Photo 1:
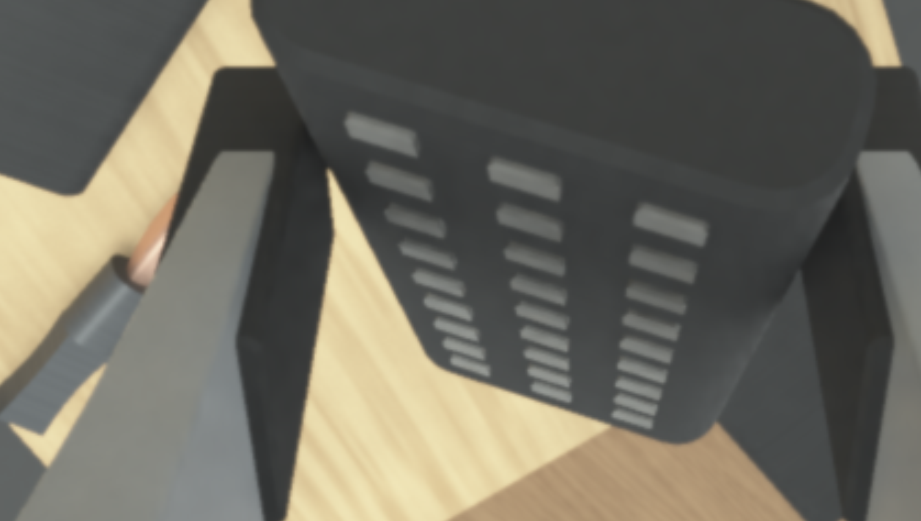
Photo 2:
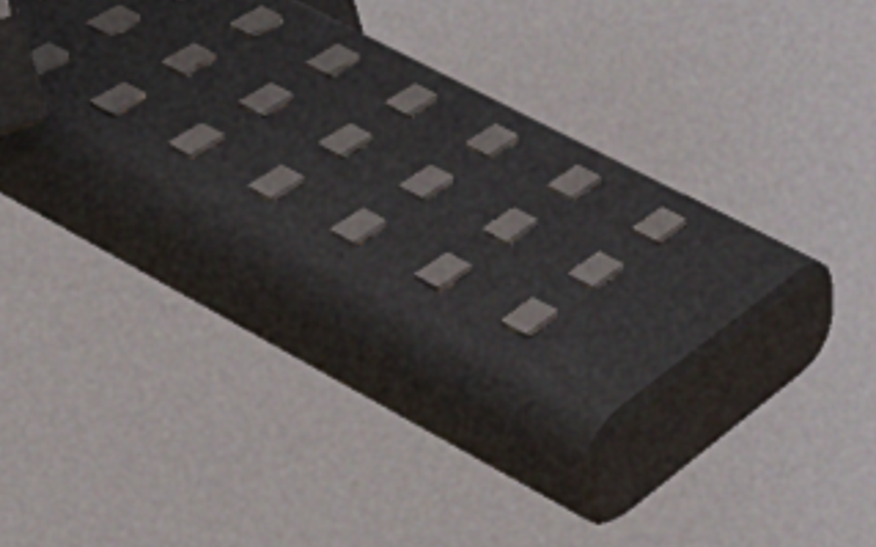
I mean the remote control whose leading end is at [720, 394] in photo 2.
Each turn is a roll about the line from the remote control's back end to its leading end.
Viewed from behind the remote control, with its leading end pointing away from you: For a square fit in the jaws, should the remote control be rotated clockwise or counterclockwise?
counterclockwise
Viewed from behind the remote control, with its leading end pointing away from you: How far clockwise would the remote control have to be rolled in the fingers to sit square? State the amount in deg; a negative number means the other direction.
-18
